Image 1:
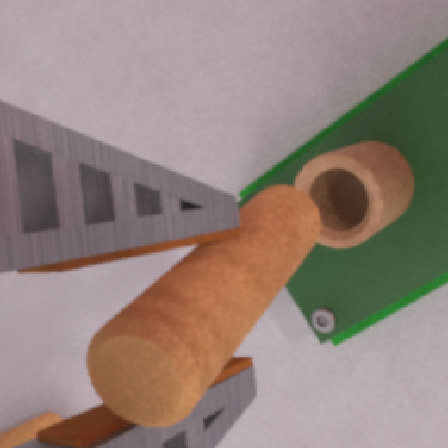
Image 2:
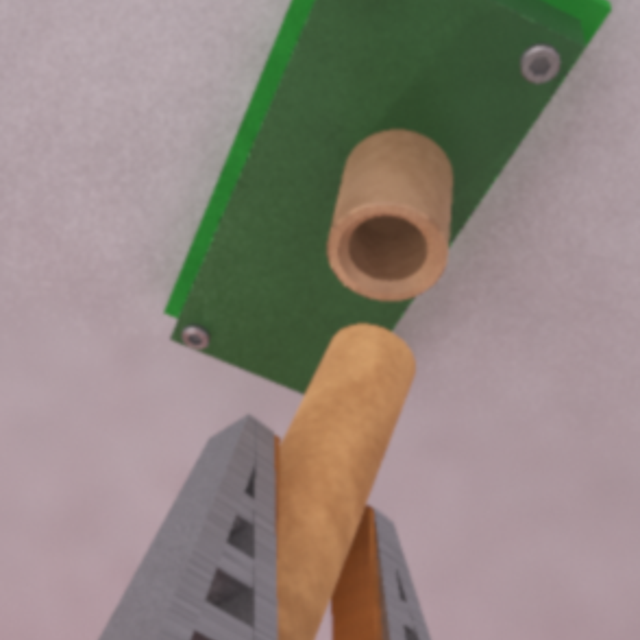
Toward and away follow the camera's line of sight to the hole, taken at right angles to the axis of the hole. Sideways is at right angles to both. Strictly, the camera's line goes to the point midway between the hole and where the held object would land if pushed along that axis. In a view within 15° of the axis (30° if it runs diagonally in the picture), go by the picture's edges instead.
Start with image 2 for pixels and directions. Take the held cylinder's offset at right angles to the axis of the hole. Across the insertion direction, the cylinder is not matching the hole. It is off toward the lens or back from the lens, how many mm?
Back from the lens, 1.1 mm.
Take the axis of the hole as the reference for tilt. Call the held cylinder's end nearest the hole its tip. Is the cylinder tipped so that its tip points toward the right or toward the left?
Its tip points toward the right.
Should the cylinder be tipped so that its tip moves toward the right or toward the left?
Its tip should move toward the left.
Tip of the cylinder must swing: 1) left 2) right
1
